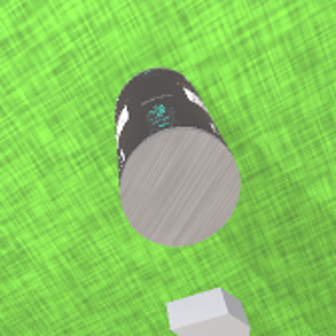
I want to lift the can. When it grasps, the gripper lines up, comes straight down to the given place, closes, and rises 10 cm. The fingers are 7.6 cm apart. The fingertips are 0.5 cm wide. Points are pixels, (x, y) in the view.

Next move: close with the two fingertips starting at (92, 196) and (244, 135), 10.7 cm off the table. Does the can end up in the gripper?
Yes
